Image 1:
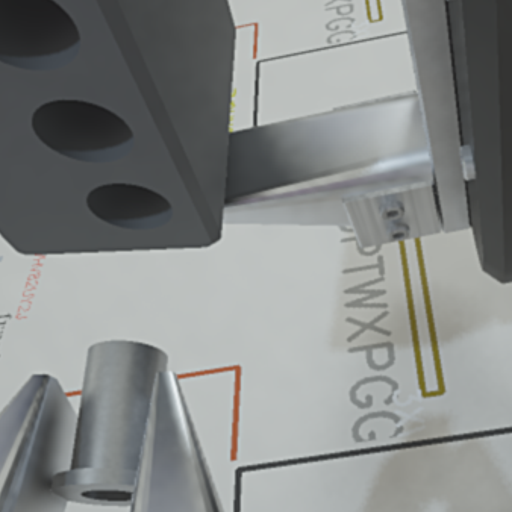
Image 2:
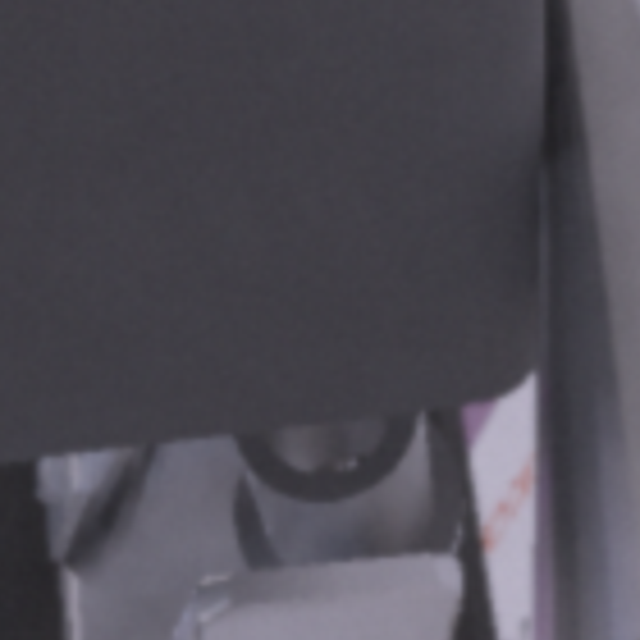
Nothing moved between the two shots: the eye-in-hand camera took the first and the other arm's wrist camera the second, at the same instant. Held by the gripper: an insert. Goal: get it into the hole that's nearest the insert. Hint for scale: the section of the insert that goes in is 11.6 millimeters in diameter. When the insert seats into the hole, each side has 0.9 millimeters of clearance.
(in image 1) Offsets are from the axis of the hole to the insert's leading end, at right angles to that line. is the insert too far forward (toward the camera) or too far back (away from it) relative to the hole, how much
too far back, 1.5 mm
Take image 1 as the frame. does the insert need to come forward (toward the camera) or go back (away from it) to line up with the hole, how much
forward, 1.5 mm
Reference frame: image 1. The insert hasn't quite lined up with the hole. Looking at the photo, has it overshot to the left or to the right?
It has overshot to the right.
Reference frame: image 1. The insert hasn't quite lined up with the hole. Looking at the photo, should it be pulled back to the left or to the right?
It should be pulled back to the left.
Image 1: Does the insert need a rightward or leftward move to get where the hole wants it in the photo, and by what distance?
Leftward, 2.5 mm
